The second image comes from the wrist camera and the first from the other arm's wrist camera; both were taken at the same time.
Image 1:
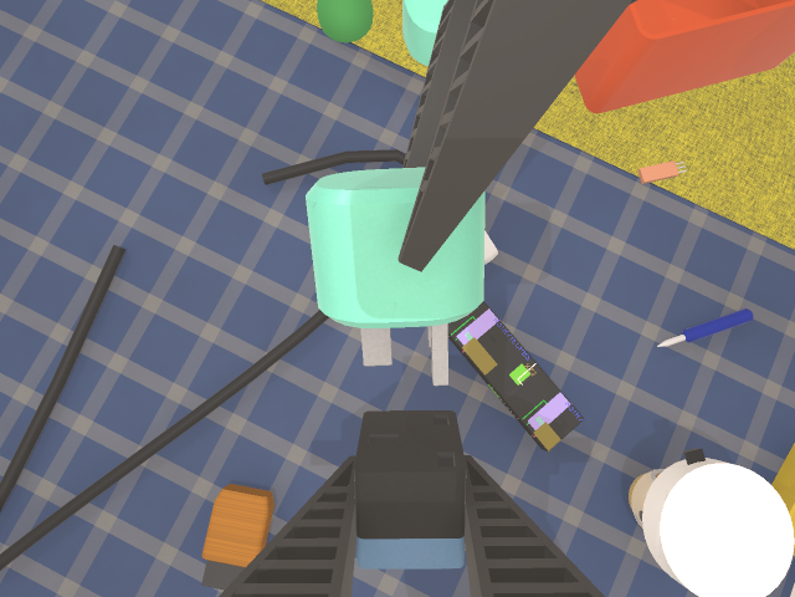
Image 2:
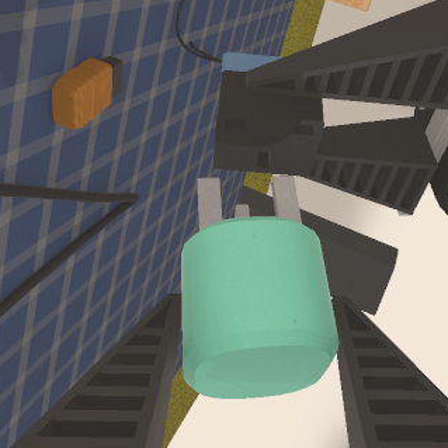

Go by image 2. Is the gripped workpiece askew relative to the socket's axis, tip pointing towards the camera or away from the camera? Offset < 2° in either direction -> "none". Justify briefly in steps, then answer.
Tip at (242, 197)
50 mm back along its center line: (260, 365)
If it were straight, that would be at (234, 363)
The difference has a component of 3.5 px away from the camera
At about 1.53 px/mm, that's 3.5 / 1.53 = 2.3 mm
Its back end leans asin(2.3 / 50) = 3° that way, so its tip points towards the camera
So: towards
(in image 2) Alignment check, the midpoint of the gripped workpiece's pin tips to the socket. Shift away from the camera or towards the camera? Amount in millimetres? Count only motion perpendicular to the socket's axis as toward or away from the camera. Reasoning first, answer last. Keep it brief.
Image 2: tip at (242, 197), socket at (266, 146)
Image 1: tip at (404, 362), socket at (409, 437)
Let g be the gap along the axis, d the offset away from image 2's camera, and s the offset to the right in image 2
s ≈ -6.9 mm
In image 2 it looks 15.8 mm out along the axis: 0.76 g + 0.65 d + 0.02 s = 15.8
In image 1 it looks -1.5 mm across the axis (right is positive): -1.0 d + 0.08 s = -1.5
Solving: g = 20.2 mm, d = 0.9 mm
So: 0.9 mm towards
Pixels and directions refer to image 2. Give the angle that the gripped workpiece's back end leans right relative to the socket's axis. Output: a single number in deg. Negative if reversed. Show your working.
Tip at (242, 197)
50 mm back along its center line: (260, 365)
If it were straight, that would be at (234, 363)
The difference has a component of 25.2 px right
At about 4.0 px/mm, that's 25.2 / 4.0 = 6.3 mm
Its back end leans asin(6.3 / 50) = 7° that way, so its tip points left
So: 7
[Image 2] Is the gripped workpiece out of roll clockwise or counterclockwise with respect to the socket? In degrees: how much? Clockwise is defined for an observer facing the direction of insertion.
1° counterclockwise
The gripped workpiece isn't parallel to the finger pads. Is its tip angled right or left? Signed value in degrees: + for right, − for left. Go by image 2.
-6
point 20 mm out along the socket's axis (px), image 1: (409, 371)
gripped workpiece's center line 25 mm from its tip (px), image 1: (400, 279)
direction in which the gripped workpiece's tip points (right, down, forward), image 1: [0.04, 0.93, 0.37]
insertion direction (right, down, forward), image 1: [0.01, 0.97, 0.24]
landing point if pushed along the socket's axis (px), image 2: (245, 147)
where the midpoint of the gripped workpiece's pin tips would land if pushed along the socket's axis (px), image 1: (404, 426)
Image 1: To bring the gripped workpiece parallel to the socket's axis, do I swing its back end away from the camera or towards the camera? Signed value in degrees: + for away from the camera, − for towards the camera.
7
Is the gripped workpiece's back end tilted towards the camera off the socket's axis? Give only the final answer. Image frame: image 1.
yes
